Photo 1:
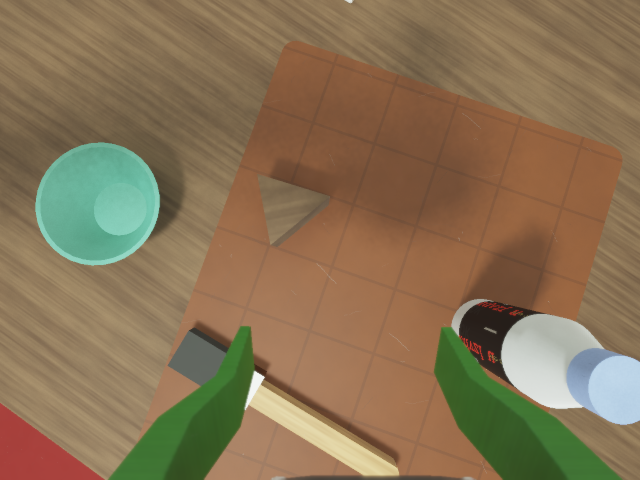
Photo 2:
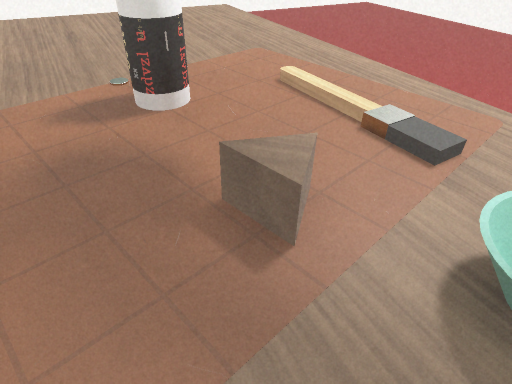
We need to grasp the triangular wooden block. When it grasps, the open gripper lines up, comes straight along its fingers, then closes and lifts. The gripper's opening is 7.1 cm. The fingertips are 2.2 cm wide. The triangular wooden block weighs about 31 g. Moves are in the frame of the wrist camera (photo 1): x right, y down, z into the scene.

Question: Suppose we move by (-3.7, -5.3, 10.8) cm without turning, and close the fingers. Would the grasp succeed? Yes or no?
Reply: No

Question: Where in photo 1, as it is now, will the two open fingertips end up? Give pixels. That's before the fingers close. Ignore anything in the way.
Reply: (233, 225) and (331, 225)
